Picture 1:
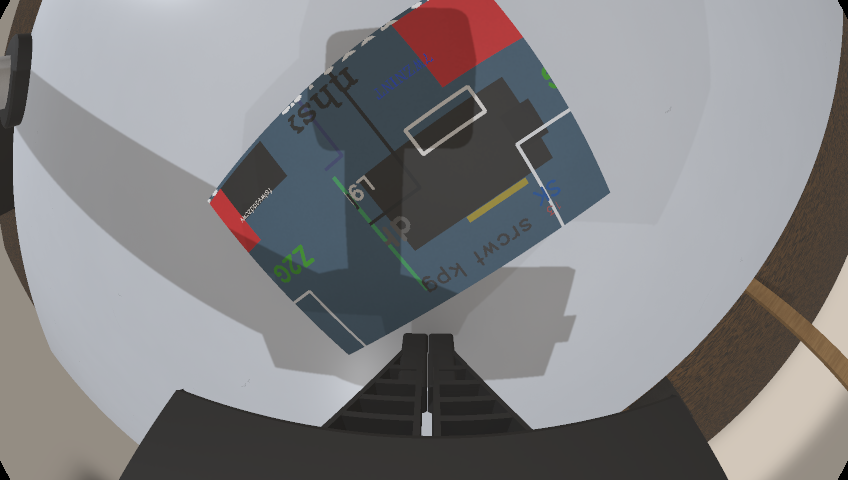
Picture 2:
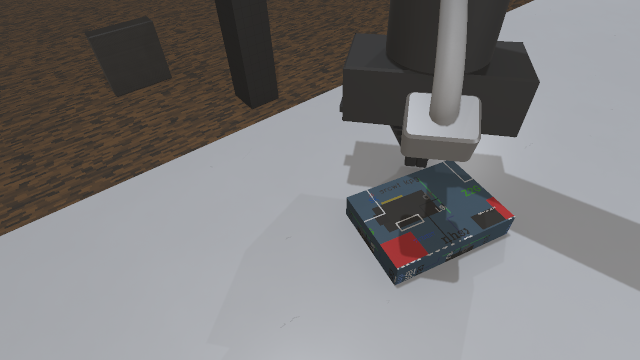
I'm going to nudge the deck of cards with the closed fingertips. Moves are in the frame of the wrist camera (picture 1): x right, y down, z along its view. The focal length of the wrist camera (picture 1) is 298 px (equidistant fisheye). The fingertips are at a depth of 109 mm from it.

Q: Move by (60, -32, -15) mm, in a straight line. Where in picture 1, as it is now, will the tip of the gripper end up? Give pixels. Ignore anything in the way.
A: (593, 265)

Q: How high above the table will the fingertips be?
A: 7 mm

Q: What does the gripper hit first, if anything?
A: Nothing

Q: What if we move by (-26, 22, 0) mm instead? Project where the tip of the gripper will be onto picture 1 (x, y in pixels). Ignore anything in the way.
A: (364, 395)

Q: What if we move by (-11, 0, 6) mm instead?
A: (401, 342)
